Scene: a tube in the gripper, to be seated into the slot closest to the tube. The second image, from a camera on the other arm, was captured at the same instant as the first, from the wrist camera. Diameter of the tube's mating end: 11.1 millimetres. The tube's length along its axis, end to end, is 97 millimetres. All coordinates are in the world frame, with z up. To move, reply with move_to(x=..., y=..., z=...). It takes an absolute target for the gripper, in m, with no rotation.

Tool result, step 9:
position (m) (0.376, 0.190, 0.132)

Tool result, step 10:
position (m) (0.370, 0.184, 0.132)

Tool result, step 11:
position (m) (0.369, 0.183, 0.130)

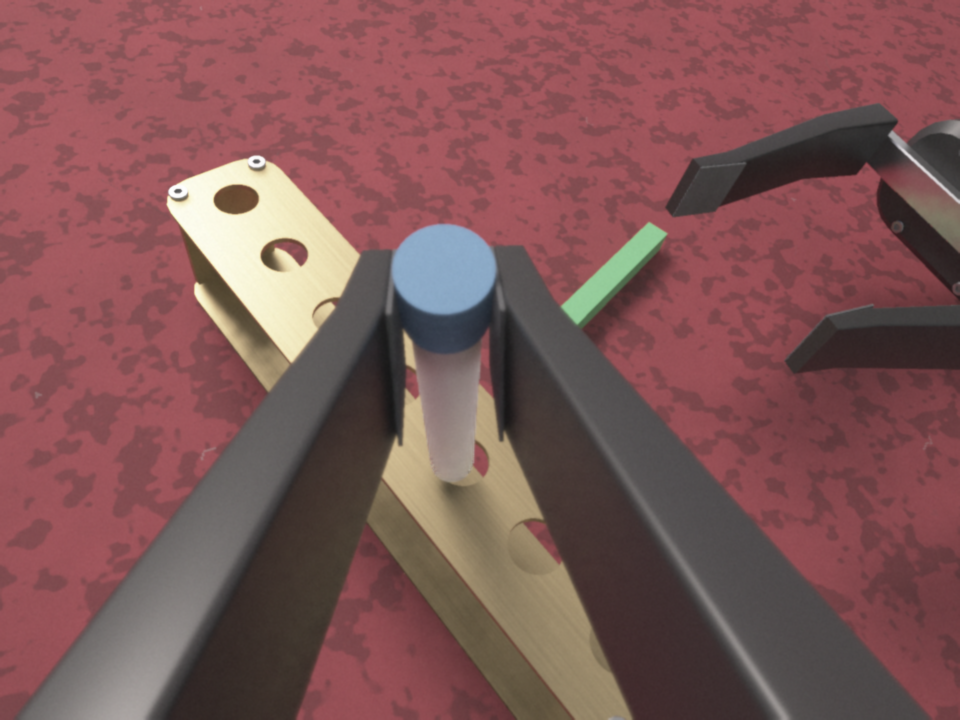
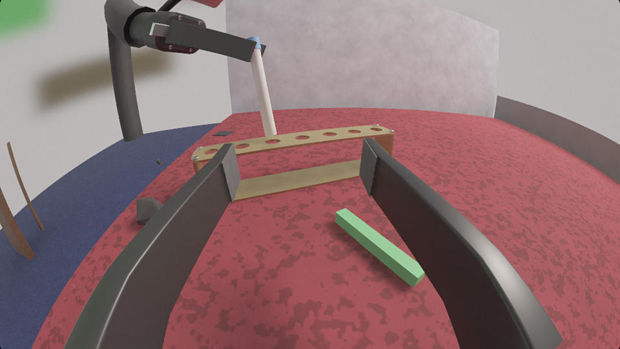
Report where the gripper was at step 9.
(0.376, 0.190, 0.132)
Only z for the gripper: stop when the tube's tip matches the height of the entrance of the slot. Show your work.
Now at (0.369, 0.183, 0.130)
Move by (0.000, 0.000, -0.005)
x: 0.369 + 0.000 = 0.369
y: 0.183 + 0.000 = 0.183
z: 0.130 - 0.005 = 0.125
Answer: move_to(x=0.369, y=0.183, z=0.125)
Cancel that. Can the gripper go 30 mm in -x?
move_to(x=0.339, y=0.183, z=0.130)
